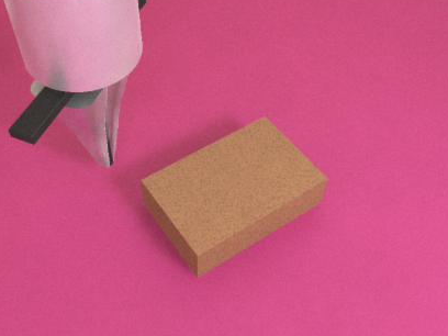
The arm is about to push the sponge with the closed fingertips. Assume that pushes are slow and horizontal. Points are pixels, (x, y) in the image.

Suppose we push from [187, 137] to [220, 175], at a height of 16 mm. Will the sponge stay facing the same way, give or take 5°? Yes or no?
Yes
